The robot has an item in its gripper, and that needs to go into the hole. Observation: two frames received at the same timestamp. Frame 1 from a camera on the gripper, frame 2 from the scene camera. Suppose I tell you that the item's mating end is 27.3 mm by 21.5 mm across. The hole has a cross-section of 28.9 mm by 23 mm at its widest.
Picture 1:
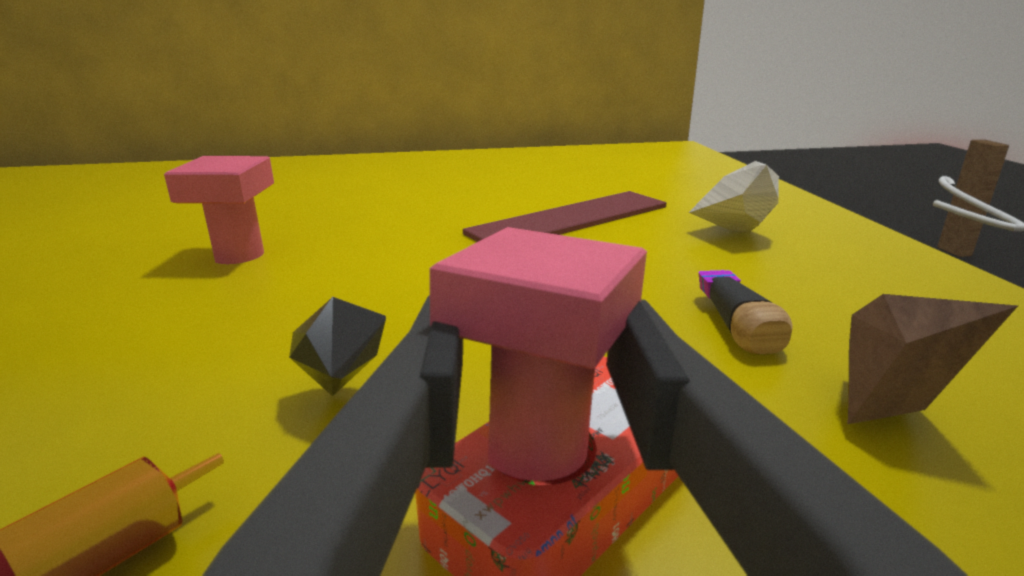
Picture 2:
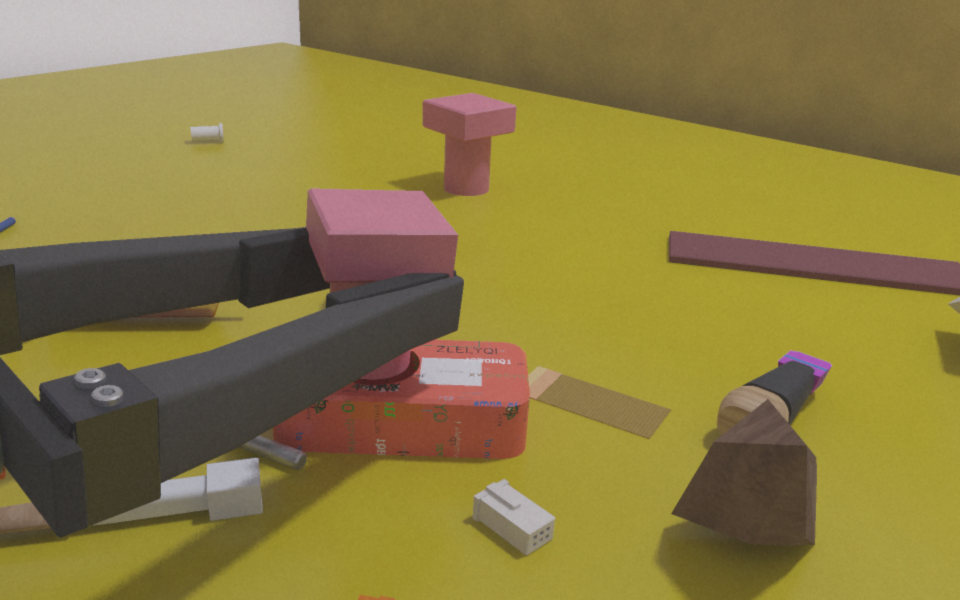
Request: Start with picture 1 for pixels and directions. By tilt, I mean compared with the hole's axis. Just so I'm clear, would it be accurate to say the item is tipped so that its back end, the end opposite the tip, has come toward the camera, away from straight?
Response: No
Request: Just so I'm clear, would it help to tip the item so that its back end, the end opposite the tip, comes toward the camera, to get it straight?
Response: Yes
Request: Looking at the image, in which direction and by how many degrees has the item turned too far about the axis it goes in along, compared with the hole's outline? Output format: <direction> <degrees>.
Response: counterclockwise 19
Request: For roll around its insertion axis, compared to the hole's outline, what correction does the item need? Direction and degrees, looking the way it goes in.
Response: Clockwise 19°
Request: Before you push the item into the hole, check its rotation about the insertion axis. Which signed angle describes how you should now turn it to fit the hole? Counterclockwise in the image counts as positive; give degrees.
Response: -19°
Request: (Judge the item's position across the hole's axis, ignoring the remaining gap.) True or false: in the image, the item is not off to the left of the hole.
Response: False
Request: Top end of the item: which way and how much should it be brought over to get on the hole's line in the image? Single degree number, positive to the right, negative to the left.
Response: -2°
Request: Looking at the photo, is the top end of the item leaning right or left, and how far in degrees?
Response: Right, 2°
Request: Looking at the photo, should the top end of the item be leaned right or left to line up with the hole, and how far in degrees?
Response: Left, 2°
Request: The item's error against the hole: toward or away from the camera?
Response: Toward
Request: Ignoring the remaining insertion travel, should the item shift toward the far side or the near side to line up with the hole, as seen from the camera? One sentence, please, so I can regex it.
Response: It should shift toward the far side.
